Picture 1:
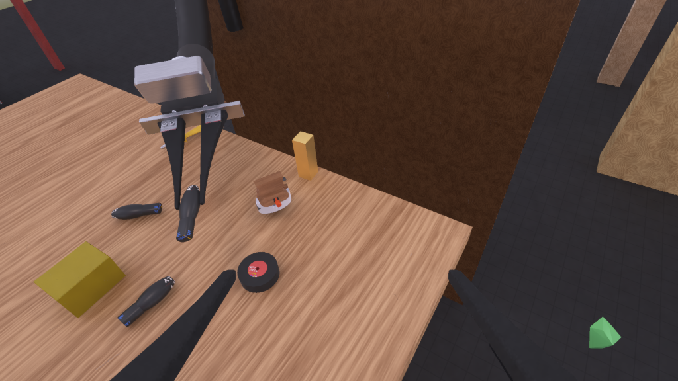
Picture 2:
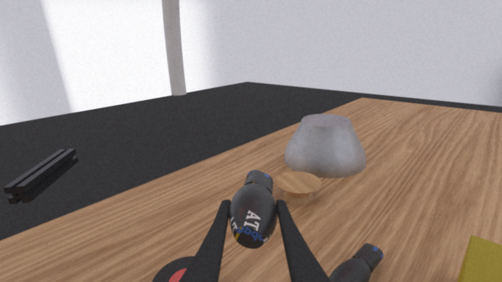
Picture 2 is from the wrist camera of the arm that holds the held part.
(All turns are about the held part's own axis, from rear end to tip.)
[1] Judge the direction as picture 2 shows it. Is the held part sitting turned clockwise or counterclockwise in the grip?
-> clockwise
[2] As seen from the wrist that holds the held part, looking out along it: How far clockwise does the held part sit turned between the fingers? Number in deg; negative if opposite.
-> 24
